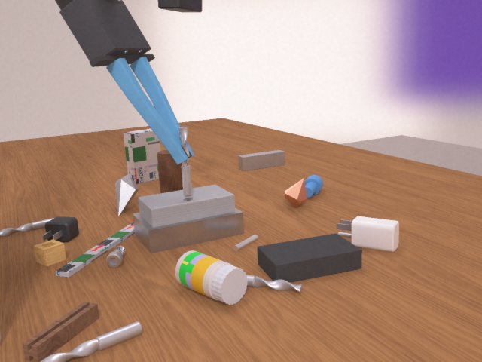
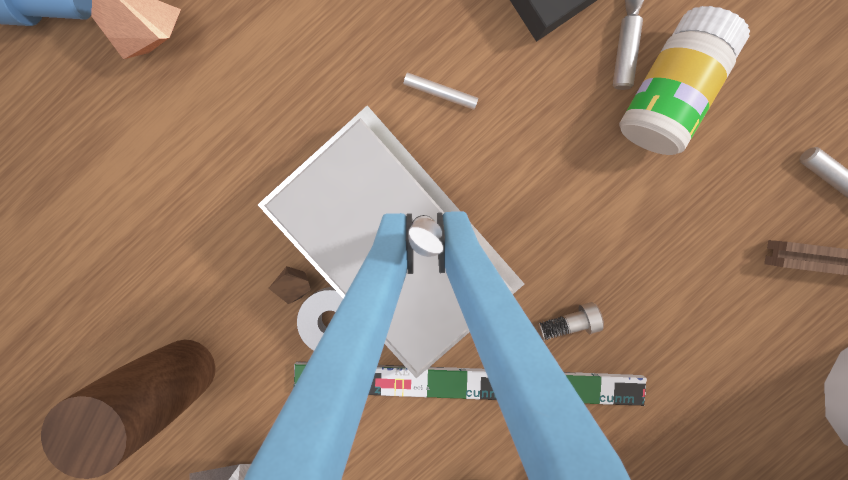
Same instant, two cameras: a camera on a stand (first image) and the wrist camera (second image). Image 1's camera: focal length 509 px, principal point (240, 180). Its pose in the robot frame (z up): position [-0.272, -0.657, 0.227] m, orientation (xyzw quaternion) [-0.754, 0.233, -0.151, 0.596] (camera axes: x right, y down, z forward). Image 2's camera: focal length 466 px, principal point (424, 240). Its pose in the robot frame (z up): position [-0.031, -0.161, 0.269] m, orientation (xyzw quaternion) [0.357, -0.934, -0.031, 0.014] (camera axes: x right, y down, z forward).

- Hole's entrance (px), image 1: (188, 199)
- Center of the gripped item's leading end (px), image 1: (188, 195)
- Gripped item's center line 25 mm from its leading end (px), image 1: (186, 173)
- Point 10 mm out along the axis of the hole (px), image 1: (187, 190)
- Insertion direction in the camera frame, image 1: [0.05, 0.97, 0.24]
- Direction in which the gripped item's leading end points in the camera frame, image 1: [0.05, 0.97, 0.25]
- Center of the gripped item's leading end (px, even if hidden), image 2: (423, 227)
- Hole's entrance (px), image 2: (423, 228)
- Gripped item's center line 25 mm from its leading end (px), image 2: (424, 230)
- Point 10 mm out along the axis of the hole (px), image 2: (423, 229)
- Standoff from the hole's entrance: 4.6 mm
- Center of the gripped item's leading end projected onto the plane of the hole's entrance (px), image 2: (423, 227)
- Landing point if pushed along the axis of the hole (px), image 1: (188, 199)
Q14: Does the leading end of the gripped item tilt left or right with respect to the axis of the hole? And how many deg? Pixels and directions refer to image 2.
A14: 0°
